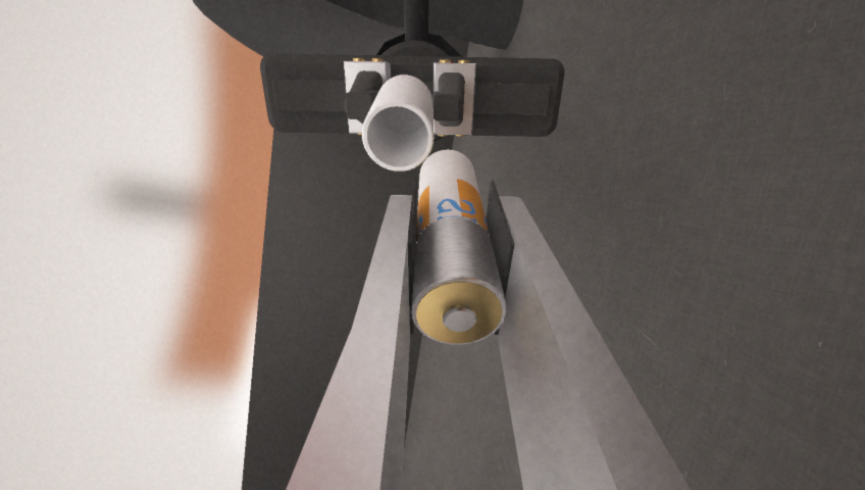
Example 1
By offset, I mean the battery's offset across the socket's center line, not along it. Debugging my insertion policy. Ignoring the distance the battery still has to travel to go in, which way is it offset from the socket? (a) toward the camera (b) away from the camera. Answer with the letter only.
b

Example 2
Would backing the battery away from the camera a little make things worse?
Yes

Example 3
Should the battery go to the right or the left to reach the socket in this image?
The left

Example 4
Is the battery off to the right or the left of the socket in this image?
The right

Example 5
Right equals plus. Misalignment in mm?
13 mm
